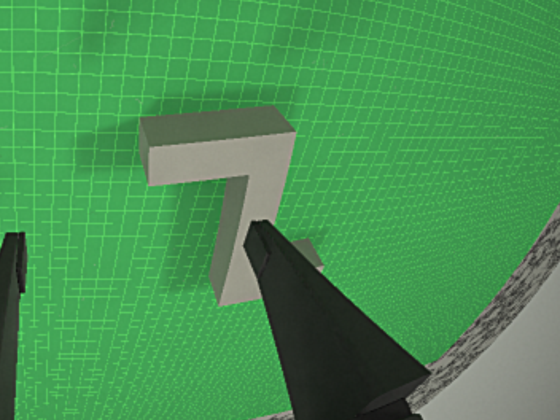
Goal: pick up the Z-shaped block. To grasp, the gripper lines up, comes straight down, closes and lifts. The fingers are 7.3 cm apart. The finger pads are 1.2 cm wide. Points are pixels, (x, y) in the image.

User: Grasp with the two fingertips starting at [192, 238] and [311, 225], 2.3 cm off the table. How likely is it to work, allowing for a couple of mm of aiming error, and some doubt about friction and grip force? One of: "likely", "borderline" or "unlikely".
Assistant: borderline
